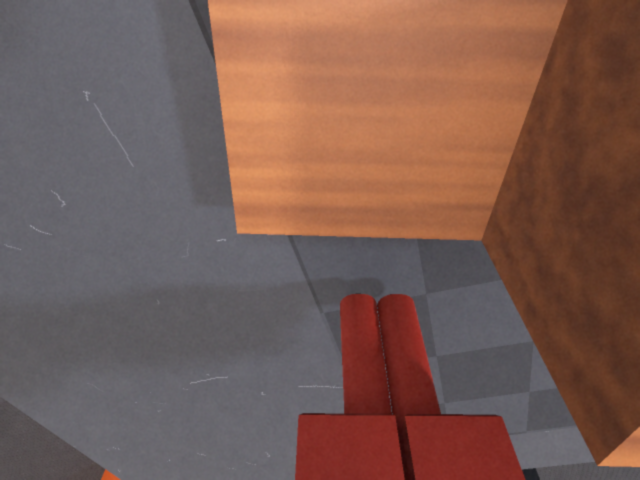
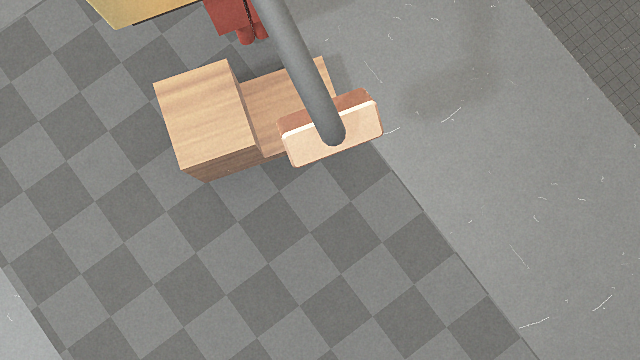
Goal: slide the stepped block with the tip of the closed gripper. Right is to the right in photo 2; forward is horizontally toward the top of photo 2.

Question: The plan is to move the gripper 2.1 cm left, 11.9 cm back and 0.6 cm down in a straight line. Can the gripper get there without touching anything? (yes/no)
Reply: no
